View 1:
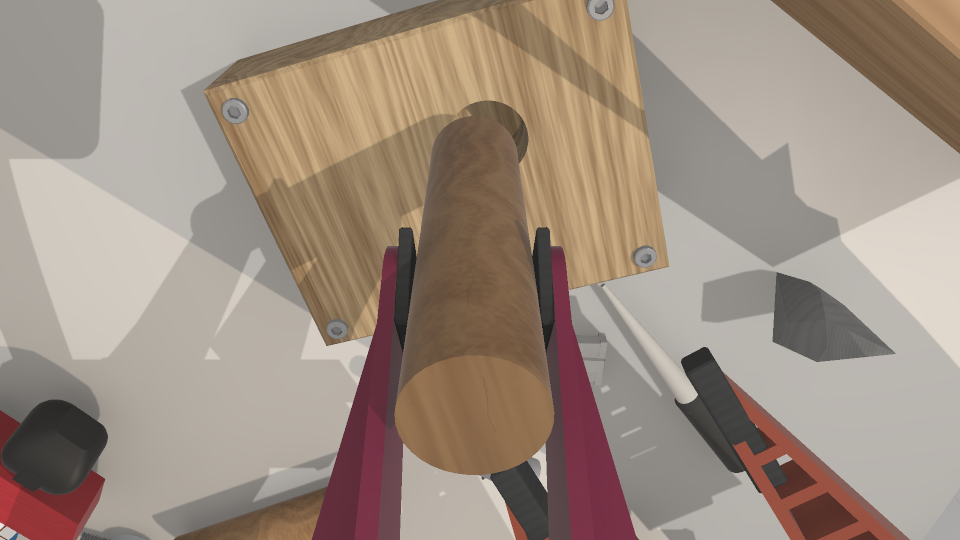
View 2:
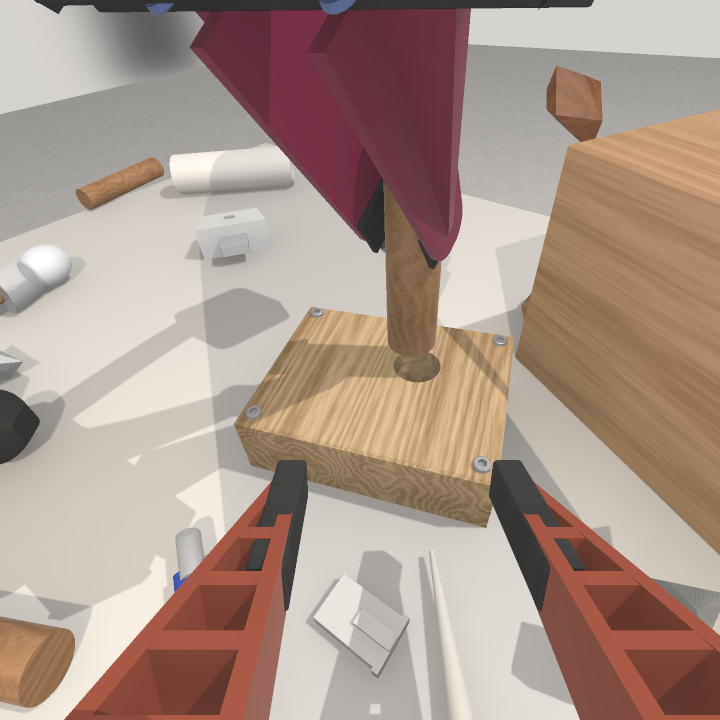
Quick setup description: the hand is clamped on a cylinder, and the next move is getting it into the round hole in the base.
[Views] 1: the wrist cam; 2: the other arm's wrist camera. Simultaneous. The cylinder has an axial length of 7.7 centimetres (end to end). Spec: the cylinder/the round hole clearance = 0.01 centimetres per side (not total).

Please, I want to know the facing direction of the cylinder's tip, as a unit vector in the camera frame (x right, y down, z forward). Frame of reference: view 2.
[0.06, 0.72, 0.69]

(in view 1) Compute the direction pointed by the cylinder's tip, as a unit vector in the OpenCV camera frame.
[0.00, -0.51, 0.86]

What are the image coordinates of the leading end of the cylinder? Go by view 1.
(474, 157)

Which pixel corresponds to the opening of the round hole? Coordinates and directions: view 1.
(487, 140)

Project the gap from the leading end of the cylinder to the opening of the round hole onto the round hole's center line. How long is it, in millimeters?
11.2 mm

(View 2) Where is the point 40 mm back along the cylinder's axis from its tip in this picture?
(413, 241)

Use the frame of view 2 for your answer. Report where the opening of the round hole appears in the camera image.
(416, 365)

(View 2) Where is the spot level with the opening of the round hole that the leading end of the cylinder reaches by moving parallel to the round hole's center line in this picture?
(410, 362)

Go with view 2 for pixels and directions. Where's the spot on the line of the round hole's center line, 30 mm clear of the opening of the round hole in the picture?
(419, 301)

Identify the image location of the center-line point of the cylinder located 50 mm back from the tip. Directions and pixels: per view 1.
(474, 288)

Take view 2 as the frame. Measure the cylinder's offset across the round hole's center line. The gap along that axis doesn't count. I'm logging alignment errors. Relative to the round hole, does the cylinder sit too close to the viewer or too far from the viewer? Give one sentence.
It sits too far from the viewer.

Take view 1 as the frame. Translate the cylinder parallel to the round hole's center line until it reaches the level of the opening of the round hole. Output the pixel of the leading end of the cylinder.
(474, 138)

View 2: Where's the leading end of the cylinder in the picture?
(411, 340)

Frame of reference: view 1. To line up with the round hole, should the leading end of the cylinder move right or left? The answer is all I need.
Right

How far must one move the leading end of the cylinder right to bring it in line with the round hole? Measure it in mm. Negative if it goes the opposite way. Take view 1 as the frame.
2.9

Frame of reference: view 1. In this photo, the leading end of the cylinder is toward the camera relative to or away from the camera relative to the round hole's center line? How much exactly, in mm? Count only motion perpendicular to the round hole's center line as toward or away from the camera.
Toward, 0.6 mm
